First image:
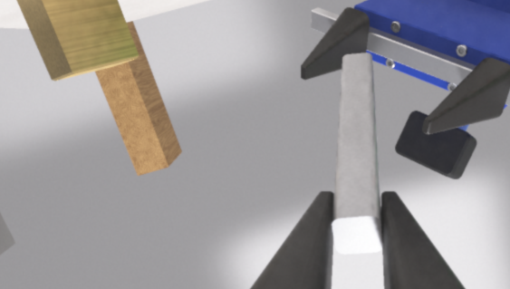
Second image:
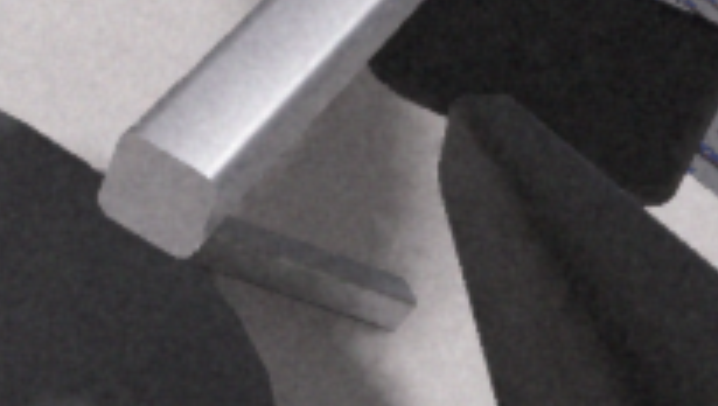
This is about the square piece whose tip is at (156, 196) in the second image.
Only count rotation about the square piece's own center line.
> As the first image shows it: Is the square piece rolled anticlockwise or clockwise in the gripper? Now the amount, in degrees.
Anticlockwise, 6°

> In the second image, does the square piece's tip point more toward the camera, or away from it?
Toward

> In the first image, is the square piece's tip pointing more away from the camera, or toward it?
Away
